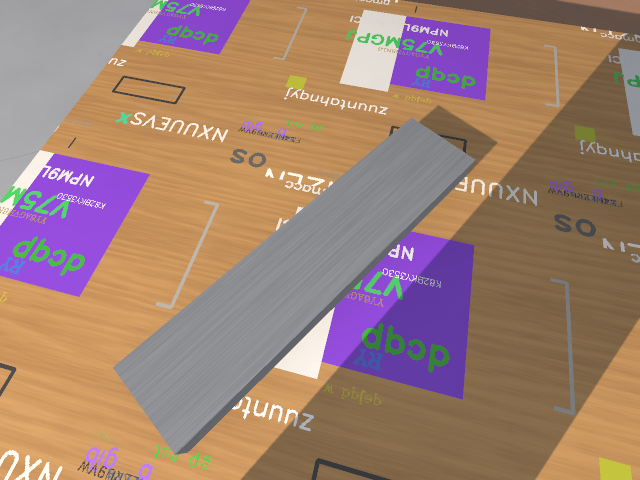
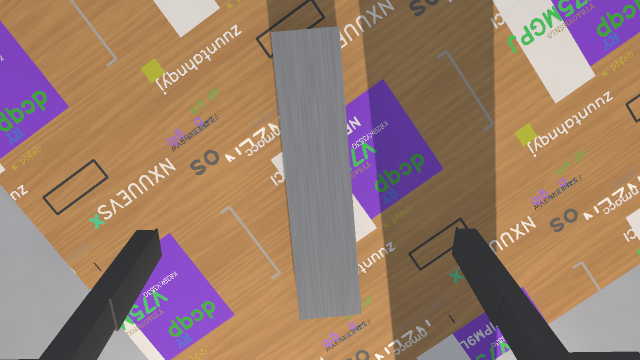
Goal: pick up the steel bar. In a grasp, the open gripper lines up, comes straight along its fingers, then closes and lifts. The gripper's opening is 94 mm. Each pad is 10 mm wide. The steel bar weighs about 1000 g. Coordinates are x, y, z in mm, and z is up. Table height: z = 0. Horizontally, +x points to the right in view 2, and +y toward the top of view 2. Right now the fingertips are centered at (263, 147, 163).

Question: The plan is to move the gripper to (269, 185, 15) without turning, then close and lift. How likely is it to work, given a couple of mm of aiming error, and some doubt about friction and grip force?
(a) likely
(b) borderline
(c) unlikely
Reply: c
